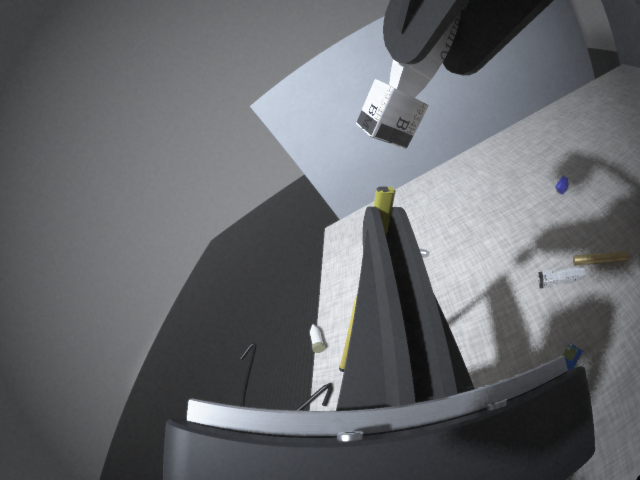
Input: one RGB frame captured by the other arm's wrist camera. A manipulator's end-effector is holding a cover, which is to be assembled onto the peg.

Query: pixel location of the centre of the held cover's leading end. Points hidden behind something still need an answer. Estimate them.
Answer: (381, 136)
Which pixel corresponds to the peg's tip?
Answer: (386, 188)
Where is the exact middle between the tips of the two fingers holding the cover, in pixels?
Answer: (420, 57)
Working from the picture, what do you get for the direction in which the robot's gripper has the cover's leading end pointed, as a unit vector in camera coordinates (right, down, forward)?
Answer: [-0.32, 0.73, 0.61]
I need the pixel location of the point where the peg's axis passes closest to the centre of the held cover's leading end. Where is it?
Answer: (394, 136)
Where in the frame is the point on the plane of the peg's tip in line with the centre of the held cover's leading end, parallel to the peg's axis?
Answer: (374, 188)
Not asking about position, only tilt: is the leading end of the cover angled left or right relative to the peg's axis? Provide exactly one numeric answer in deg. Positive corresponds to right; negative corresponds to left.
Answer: -18
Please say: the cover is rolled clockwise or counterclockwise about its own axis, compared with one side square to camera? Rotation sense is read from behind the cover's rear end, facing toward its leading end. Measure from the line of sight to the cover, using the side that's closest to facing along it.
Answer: Counterclockwise
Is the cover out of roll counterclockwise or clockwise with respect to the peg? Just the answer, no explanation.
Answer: Counterclockwise
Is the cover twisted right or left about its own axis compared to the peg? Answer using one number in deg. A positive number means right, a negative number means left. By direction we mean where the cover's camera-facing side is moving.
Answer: +15
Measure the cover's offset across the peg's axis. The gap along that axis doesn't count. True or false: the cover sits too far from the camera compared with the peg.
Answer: False
